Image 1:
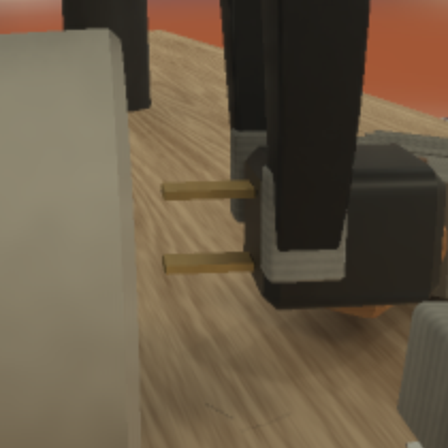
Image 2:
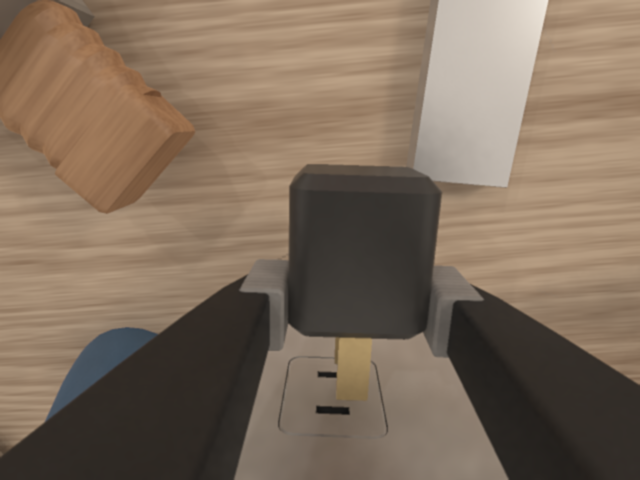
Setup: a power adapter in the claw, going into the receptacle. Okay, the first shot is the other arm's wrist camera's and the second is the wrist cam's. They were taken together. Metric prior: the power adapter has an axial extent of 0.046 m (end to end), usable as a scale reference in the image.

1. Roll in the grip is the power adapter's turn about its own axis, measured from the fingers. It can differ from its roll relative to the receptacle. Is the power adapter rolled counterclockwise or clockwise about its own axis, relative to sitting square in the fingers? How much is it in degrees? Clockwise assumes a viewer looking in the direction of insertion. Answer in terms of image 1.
counterclockwise, 1°

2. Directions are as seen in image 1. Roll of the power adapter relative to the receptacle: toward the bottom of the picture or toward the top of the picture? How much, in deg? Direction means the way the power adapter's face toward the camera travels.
down, 1°

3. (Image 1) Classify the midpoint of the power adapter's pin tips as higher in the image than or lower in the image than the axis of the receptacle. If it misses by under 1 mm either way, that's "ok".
higher

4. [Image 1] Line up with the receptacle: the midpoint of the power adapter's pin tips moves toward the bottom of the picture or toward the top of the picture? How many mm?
down, 2.5 mm

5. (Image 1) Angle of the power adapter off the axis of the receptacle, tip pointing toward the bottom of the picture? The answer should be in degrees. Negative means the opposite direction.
-1

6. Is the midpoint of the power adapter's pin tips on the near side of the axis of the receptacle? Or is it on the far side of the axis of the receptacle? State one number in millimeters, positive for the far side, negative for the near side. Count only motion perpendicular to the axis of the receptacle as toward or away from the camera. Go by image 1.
-4.3

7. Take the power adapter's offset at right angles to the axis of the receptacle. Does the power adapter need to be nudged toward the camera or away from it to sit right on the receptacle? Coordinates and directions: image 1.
Away from it
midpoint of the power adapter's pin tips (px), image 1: [162, 228]
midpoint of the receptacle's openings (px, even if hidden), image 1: [128, 244]
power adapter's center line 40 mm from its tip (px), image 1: [392, 220]
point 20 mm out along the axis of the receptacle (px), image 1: [243, 239]
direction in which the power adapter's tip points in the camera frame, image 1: [-1.00, 0.03, 0.06]
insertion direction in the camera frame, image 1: [-1.00, 0.04, 0.06]
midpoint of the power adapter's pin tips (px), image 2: [349, 380]
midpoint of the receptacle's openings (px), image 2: [332, 391]
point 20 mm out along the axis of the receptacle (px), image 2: [336, 312]
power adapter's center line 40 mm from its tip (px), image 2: [360, 199]
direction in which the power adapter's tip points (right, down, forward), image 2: [-0.03, 0.96, 0.27]
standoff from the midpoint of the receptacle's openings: 5.8 mm
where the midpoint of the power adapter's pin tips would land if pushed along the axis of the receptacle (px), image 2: [348, 402]
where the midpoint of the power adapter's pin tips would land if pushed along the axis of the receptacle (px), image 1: [127, 229]
